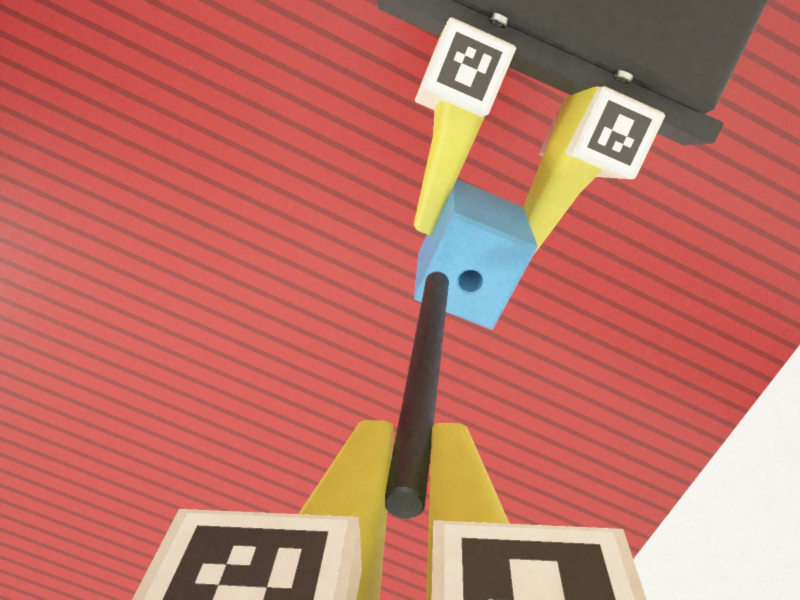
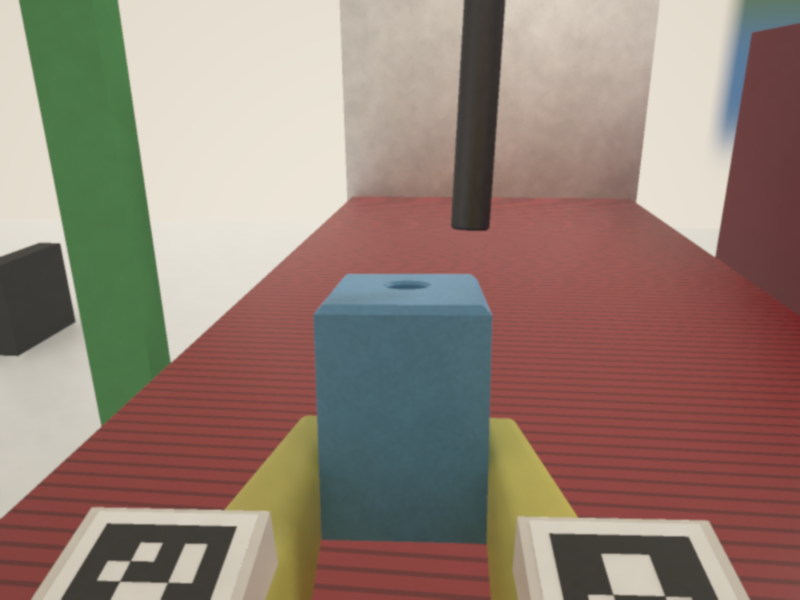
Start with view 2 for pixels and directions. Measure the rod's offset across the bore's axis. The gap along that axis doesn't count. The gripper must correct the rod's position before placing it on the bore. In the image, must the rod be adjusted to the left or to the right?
To the left
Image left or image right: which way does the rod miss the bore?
Image right
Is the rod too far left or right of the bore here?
right
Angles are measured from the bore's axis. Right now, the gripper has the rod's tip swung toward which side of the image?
Left
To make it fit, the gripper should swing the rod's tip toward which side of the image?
Right
